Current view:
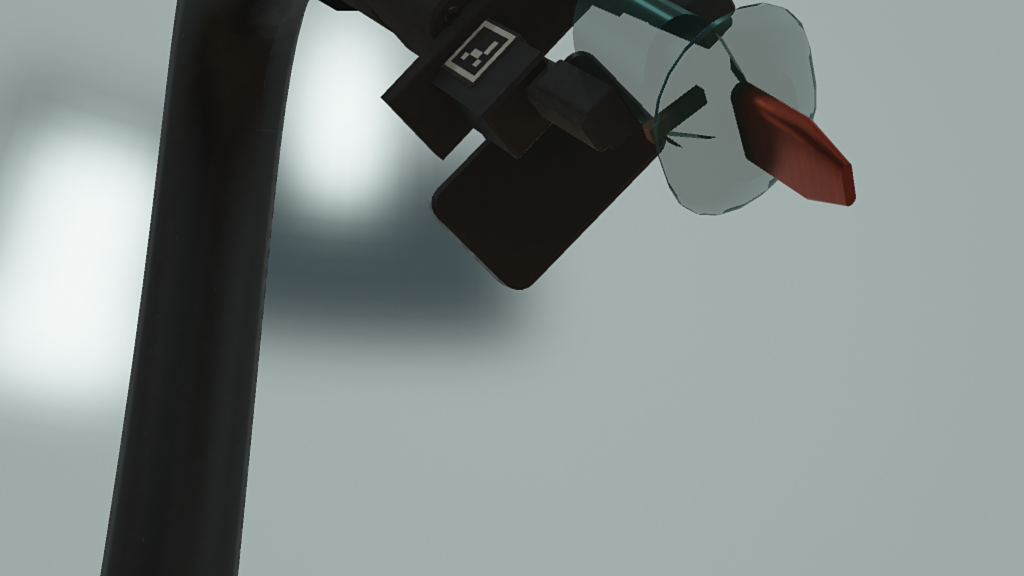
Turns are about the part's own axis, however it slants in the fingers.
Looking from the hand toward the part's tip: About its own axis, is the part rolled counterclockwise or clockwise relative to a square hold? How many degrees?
10° counterclockwise
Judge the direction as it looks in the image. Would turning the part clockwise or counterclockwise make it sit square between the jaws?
Counterclockwise
